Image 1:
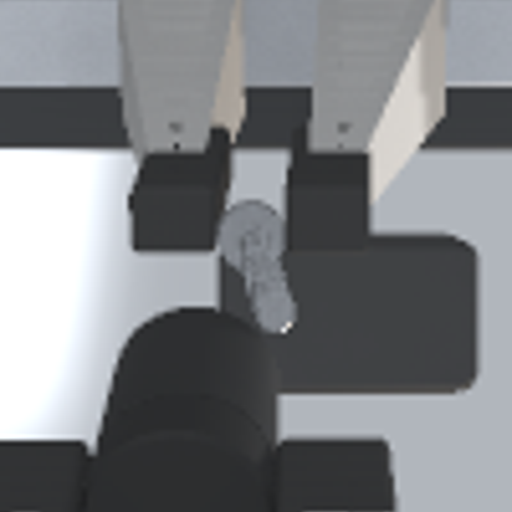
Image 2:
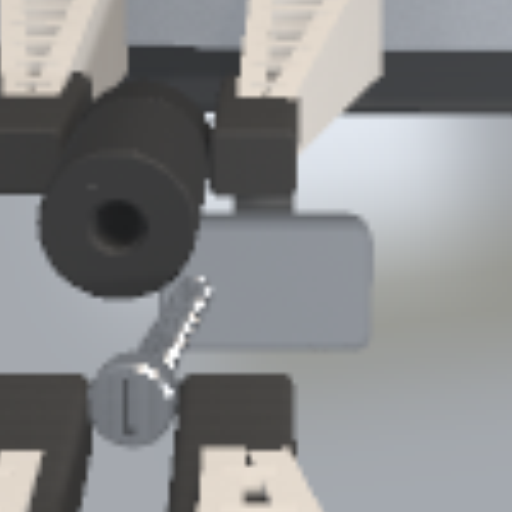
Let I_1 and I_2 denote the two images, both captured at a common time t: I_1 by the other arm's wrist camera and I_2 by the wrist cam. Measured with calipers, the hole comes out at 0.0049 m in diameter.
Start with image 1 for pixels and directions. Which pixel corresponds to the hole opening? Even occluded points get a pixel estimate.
(196, 381)

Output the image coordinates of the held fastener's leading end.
(276, 313)

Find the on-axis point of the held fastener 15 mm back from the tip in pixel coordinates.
(261, 267)

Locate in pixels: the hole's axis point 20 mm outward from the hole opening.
(207, 303)

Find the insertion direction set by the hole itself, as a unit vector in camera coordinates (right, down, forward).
[0.01, 0.29, -0.96]

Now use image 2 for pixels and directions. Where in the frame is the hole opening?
(116, 227)

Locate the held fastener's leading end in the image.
(194, 292)

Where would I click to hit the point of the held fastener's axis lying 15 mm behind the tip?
(164, 346)

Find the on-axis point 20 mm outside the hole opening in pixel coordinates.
(89, 307)

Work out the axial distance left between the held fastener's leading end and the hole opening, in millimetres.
0.4

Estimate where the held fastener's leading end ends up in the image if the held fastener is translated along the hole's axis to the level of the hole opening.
(195, 291)

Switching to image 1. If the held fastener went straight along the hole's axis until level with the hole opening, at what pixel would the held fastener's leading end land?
(275, 315)

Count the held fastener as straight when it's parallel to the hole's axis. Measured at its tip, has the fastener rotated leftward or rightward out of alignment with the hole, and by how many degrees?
Rightward, 6°

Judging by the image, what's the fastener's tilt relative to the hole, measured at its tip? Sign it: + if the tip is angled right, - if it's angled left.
6°

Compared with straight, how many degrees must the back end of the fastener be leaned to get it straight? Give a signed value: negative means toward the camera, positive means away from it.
-4°

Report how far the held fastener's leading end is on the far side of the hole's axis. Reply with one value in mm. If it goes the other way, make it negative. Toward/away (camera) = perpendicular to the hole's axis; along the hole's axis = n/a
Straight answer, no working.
-7.6

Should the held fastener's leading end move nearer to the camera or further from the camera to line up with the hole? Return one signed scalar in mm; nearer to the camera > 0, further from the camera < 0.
-7.6

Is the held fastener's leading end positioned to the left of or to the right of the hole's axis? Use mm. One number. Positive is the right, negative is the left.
7.1

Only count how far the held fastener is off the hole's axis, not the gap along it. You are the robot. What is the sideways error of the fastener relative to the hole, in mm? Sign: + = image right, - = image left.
+7.1 mm

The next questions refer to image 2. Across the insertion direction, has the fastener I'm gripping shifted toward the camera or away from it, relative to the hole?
It has shifted away from the camera.
